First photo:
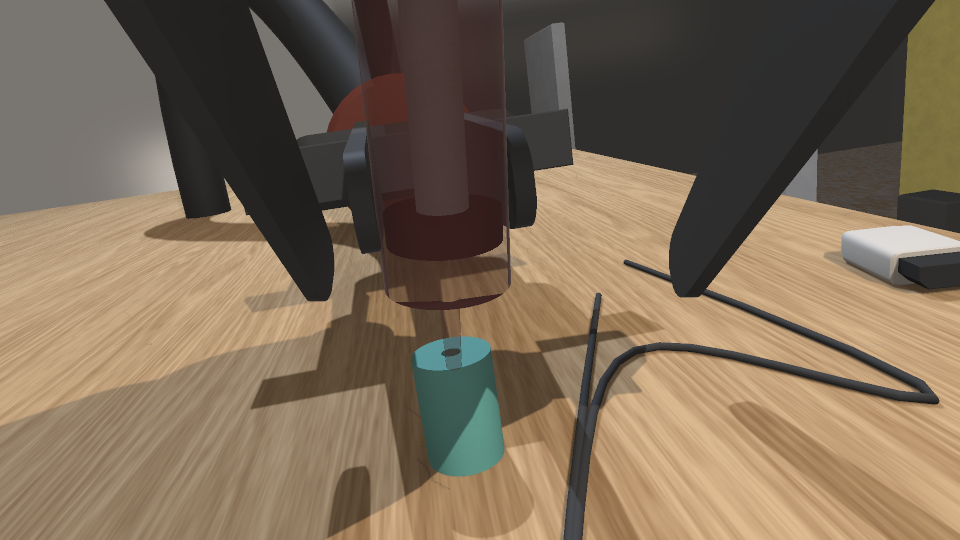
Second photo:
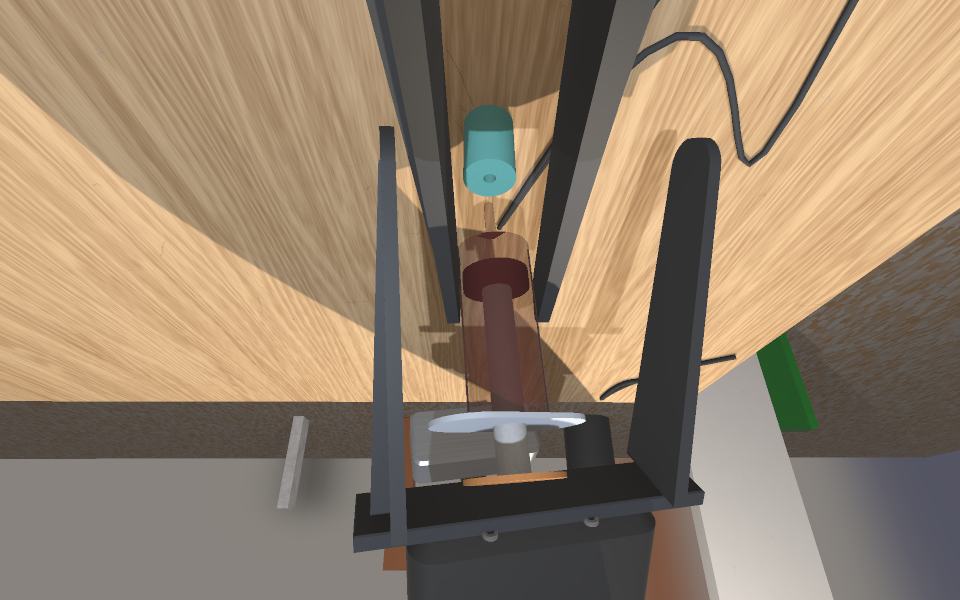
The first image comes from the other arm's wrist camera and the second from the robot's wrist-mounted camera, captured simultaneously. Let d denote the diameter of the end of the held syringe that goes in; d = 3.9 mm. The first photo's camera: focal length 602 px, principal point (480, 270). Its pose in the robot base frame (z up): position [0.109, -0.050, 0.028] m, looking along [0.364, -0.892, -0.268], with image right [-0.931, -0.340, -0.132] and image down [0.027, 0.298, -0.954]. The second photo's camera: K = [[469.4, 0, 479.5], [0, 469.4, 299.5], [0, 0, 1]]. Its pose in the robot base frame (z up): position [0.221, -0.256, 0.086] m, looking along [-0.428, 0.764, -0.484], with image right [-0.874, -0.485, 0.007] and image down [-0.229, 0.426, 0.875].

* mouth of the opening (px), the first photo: (450, 352)
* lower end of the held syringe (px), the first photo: (454, 366)
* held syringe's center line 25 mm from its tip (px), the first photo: (445, 246)
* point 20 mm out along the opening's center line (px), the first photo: (436, 263)
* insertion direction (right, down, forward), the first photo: [0.13, 0.95, 0.27]
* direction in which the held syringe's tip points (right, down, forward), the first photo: [0.05, 0.93, 0.36]
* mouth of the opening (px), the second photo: (489, 178)
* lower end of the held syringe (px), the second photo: (488, 204)
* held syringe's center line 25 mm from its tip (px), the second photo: (494, 269)
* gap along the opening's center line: 2 mm
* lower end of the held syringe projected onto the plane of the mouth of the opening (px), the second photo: (488, 200)
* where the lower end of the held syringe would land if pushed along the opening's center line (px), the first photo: (455, 373)
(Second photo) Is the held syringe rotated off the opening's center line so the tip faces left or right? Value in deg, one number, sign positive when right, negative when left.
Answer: -4
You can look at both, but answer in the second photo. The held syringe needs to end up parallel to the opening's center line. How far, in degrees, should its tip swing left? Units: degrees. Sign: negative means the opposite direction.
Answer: -4
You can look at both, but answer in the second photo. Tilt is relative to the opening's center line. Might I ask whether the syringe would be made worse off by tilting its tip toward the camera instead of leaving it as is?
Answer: Yes
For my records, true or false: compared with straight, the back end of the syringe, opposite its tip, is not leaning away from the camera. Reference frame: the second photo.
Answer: False
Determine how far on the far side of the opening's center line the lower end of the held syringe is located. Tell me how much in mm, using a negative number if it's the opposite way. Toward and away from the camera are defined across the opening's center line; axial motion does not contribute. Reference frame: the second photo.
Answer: 11
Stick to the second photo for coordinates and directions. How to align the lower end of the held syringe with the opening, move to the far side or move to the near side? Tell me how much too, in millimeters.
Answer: 11 mm to the near side
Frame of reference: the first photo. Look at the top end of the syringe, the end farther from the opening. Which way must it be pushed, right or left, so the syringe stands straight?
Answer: Left
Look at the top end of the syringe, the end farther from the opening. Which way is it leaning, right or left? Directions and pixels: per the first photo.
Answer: Right
